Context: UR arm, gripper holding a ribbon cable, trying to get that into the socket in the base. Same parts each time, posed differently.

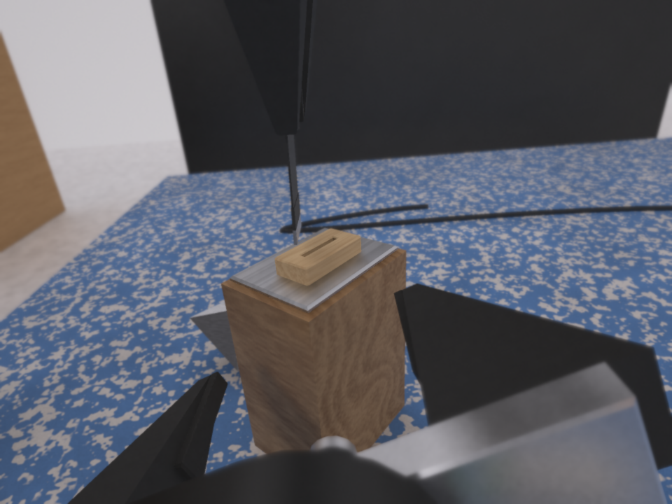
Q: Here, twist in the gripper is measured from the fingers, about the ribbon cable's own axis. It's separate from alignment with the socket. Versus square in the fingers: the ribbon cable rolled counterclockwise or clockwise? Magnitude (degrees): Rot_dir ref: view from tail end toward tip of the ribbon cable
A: 0°
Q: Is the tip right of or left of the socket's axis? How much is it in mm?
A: Left, 5.6 mm
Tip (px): (297, 234)
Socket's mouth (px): (319, 246)
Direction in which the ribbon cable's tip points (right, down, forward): [0.03, 0.90, 0.44]

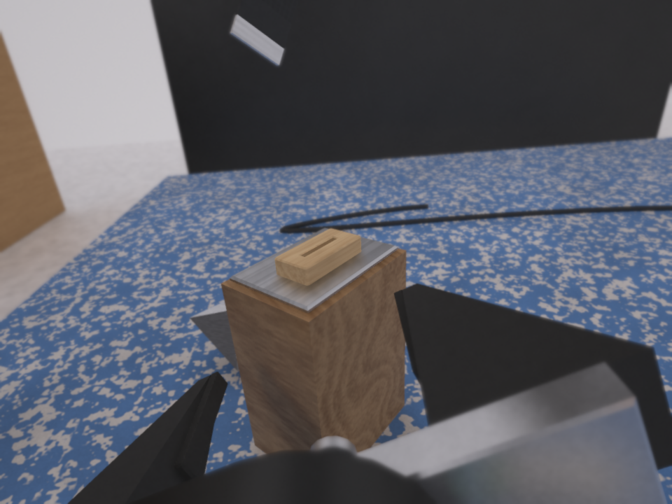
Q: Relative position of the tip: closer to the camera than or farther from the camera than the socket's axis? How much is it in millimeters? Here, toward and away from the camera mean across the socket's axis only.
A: Closer, 0.3 mm
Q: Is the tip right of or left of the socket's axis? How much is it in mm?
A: Left, 10.3 mm
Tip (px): (255, 50)
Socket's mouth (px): (319, 246)
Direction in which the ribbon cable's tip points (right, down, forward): [-0.29, 0.96, 0.00]

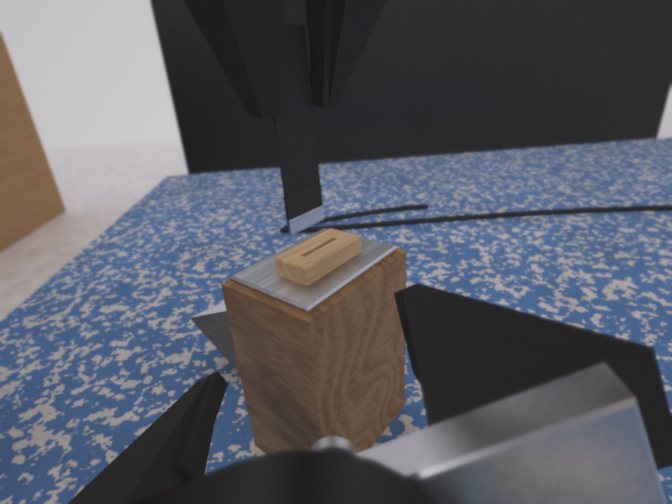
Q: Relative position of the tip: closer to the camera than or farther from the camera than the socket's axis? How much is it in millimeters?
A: Closer, 5.0 mm
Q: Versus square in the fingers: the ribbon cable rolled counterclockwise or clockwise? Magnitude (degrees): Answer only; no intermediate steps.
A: Counterclockwise, 4°
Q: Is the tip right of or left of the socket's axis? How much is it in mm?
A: Left, 2.8 mm
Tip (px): (307, 226)
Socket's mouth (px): (319, 246)
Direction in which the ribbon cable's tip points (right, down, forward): [0.08, 0.92, 0.39]

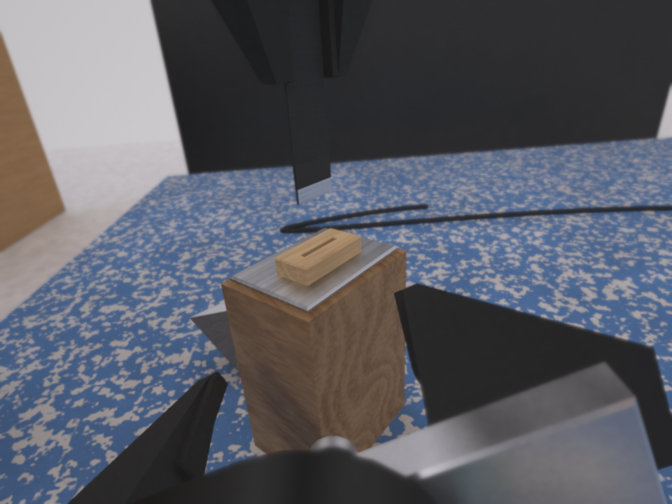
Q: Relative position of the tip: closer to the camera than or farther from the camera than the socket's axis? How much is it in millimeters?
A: 0.0 mm
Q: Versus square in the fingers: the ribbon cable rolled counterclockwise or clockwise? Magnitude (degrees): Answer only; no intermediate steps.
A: 0°
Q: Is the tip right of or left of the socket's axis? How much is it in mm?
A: 0.0 mm
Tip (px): (315, 197)
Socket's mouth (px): (319, 246)
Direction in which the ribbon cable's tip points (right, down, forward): [0.06, 0.90, 0.43]

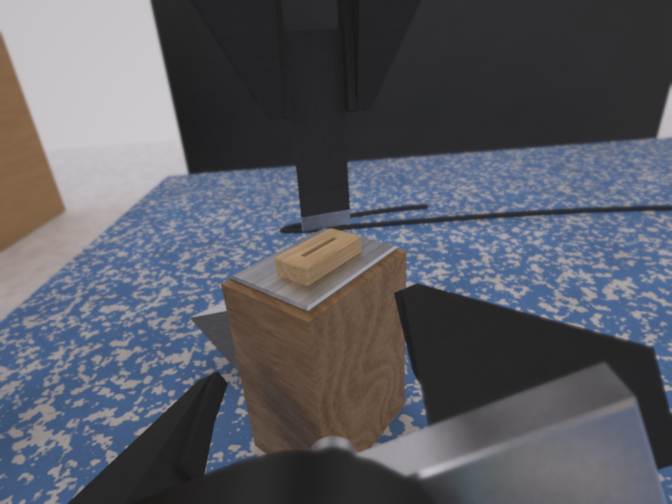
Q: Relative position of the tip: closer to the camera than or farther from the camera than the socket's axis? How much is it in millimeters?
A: Closer, 2.5 mm
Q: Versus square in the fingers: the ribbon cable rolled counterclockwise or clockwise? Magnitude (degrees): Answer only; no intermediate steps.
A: 0°
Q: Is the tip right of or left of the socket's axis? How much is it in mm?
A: Right, 2.4 mm
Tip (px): (326, 226)
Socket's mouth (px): (319, 246)
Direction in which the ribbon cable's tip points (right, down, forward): [0.06, 0.90, 0.43]

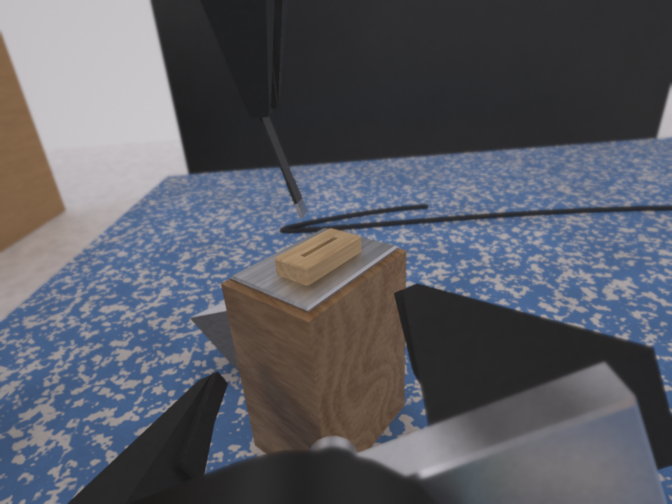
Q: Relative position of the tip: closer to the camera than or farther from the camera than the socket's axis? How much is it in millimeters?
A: Farther, 3.7 mm
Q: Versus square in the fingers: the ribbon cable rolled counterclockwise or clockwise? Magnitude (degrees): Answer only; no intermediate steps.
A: Counterclockwise, 2°
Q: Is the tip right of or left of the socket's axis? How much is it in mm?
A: Left, 3.4 mm
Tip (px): (304, 214)
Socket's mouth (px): (319, 246)
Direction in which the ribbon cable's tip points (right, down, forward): [0.36, 0.91, 0.21]

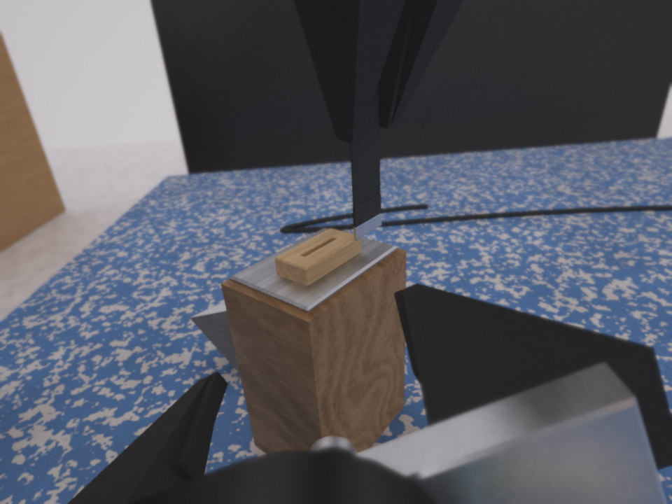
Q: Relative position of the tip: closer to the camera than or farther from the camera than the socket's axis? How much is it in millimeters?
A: Farther, 7.3 mm
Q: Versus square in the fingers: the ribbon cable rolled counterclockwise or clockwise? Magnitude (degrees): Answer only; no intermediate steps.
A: Clockwise, 5°
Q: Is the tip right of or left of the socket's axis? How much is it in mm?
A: Right, 14.1 mm
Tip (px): (368, 232)
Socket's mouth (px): (319, 246)
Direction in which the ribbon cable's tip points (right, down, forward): [0.06, 0.90, 0.43]

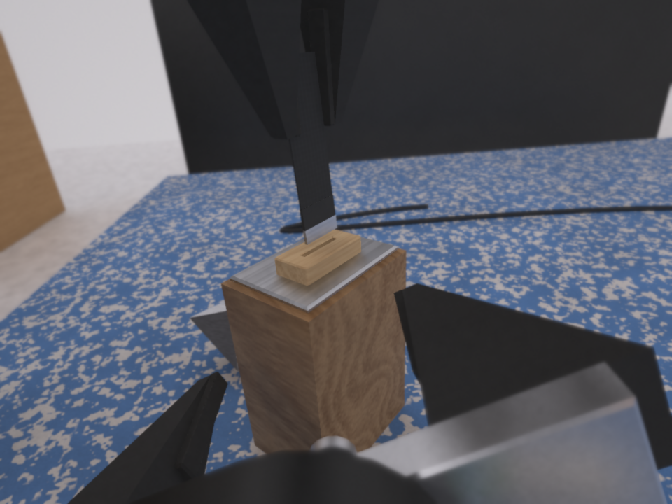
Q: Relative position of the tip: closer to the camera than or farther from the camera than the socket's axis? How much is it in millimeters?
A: Farther, 1.7 mm
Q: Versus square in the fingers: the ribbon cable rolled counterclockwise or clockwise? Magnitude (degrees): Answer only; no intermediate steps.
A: Clockwise, 7°
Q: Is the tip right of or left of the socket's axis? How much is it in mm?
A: Right, 0.9 mm
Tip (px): (321, 235)
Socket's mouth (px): (319, 246)
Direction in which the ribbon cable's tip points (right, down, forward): [0.12, 0.90, 0.41]
